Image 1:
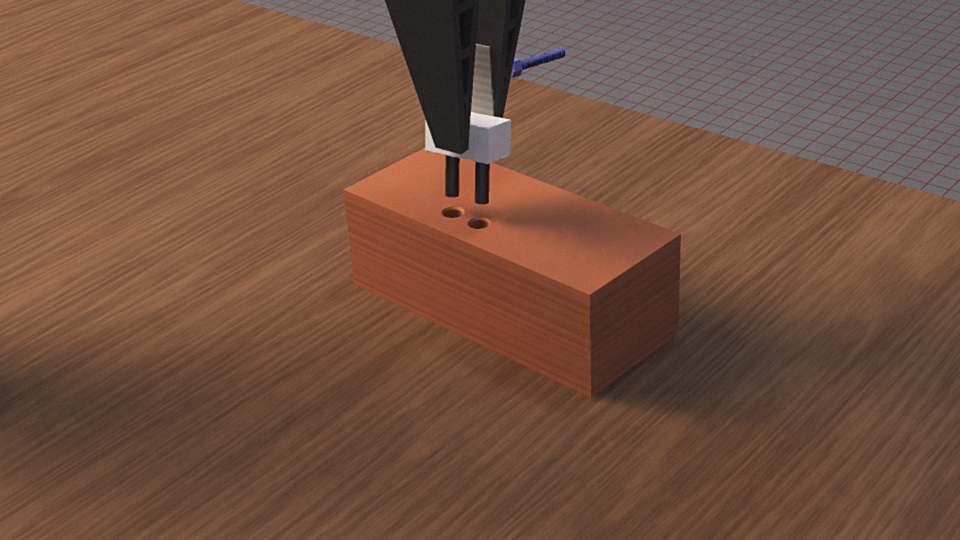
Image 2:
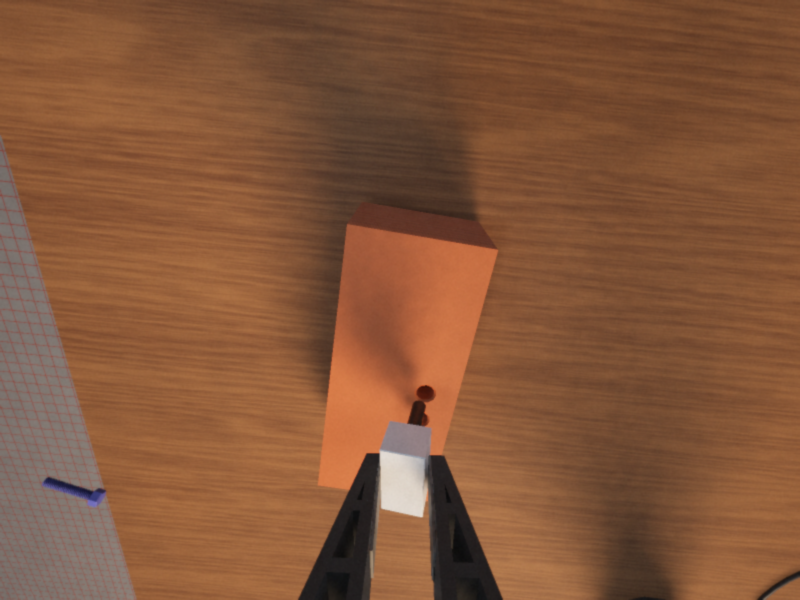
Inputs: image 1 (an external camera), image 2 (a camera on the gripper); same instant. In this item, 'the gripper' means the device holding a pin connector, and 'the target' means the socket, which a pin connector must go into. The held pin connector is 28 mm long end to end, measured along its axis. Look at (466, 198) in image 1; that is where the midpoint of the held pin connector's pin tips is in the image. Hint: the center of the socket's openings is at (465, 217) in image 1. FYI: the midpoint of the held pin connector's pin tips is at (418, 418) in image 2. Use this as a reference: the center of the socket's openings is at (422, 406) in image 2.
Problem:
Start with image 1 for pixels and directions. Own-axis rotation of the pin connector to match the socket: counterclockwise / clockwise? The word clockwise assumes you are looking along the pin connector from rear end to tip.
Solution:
Clockwise

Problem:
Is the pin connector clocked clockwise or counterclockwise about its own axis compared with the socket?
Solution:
Counterclockwise

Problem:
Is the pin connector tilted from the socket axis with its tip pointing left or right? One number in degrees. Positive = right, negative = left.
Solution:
-4

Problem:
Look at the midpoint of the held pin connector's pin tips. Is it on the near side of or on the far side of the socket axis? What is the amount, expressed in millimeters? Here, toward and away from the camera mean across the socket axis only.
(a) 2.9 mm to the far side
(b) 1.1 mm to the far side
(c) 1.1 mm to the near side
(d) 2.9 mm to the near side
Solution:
b

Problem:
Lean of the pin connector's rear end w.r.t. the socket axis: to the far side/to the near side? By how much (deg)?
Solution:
11 degrees to the far side
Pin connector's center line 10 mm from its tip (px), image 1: (467, 169)
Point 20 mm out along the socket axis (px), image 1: (462, 164)
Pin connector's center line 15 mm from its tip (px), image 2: (410, 451)
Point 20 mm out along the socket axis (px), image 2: (423, 447)
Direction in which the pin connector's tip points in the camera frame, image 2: [0.22, -0.43, 0.87]
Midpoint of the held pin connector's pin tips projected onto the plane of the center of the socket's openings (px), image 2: (418, 406)
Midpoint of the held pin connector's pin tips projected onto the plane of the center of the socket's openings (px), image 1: (467, 215)

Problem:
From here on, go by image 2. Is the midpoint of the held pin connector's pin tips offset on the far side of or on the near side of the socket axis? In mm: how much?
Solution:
0.0 mm
